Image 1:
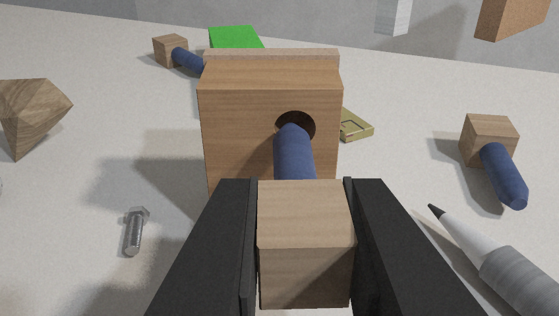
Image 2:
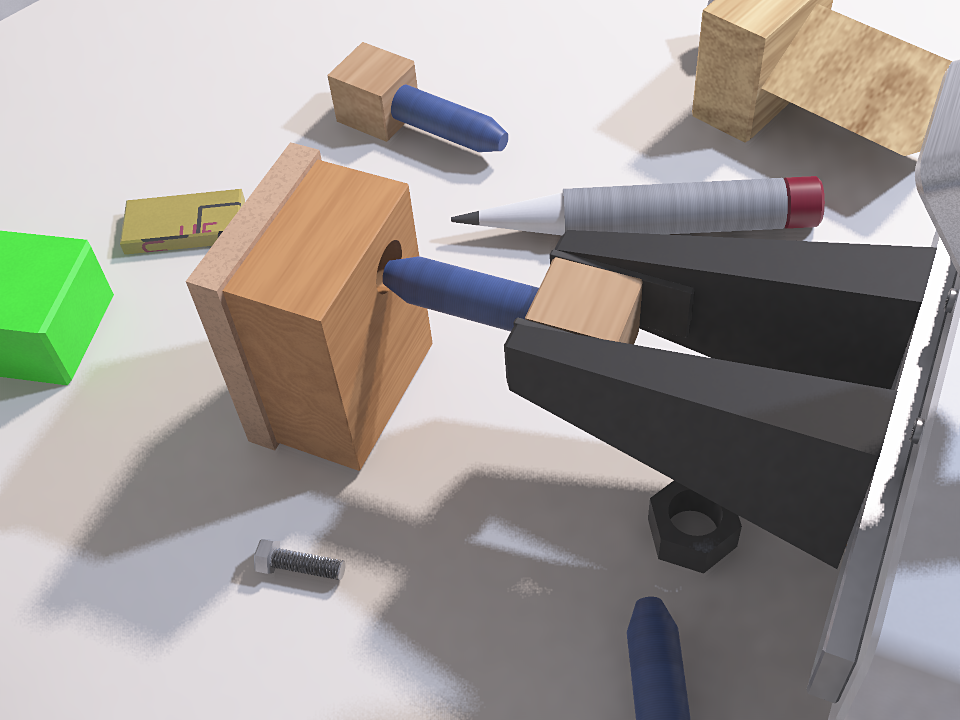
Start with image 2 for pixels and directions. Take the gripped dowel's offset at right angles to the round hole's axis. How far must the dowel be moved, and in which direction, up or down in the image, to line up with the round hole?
1.4 mm up

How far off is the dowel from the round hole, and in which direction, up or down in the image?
1.4 mm down

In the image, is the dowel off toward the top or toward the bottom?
Bottom
